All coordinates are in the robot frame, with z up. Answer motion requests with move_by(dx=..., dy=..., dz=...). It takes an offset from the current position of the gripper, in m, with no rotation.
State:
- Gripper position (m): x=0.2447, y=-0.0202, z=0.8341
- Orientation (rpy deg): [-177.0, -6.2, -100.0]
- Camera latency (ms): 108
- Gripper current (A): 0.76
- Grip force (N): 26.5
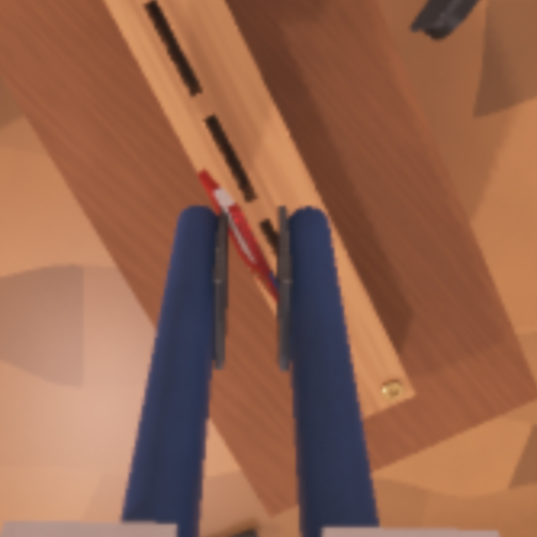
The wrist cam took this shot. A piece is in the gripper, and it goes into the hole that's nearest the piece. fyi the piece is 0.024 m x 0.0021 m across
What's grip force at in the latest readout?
26.5 N
